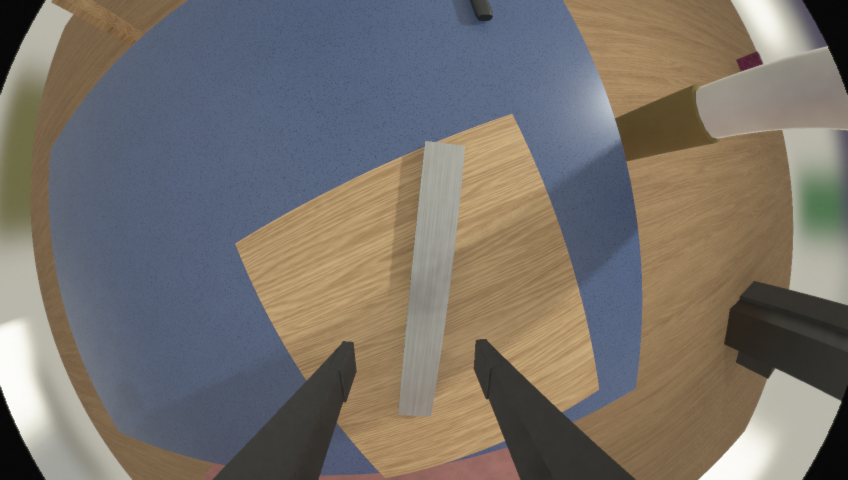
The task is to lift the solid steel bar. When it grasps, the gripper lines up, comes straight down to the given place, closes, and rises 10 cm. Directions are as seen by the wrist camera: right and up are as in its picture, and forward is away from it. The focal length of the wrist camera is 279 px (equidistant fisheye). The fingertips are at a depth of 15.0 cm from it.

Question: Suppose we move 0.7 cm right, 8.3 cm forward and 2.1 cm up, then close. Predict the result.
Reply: It's held firmly, and lifts cleanly.

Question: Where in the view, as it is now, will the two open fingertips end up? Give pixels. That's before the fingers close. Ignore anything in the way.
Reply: (385, 295) and (466, 293)

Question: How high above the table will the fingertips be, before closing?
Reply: 0.5 cm

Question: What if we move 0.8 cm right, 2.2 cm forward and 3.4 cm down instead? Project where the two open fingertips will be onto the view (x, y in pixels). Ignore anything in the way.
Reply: (377, 388) and (477, 385)

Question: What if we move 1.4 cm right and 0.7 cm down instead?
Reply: (379, 369) and (496, 364)
